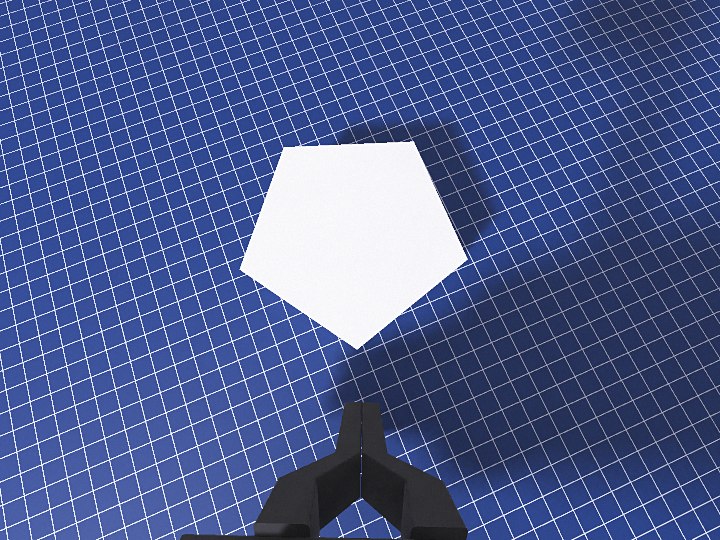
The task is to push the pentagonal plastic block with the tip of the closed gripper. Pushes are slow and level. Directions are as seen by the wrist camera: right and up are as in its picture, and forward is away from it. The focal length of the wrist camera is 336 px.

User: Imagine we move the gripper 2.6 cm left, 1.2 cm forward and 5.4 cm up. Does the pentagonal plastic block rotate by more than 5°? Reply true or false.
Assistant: true
